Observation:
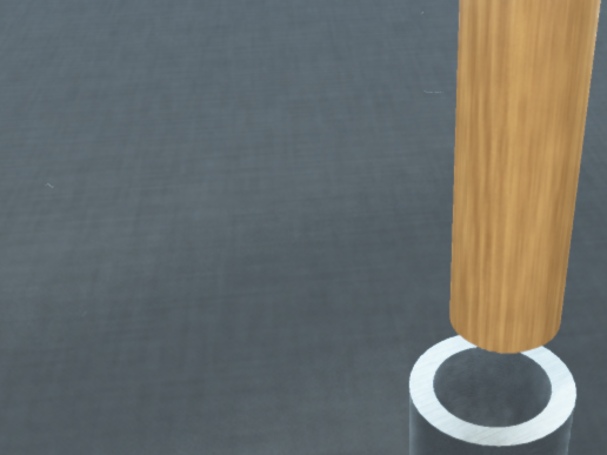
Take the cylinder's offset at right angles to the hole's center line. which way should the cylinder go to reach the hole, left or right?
left
